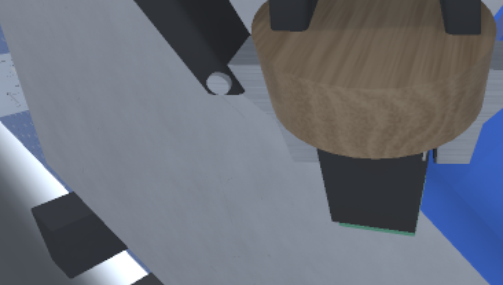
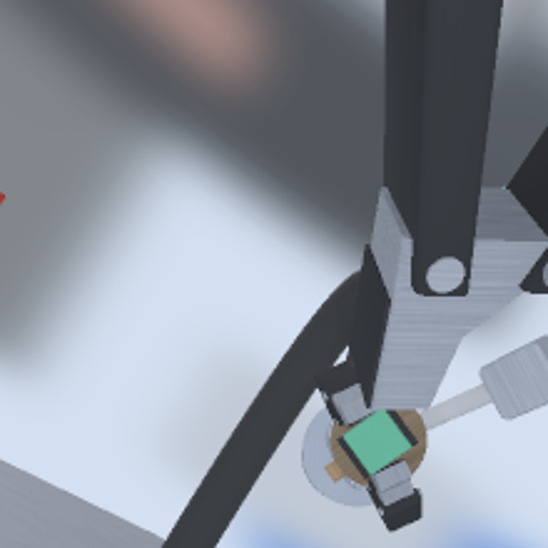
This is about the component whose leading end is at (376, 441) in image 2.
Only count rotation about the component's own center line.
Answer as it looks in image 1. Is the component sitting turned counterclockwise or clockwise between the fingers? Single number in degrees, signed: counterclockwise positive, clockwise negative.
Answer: -10

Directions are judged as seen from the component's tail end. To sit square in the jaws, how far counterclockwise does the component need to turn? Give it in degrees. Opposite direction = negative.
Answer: 10
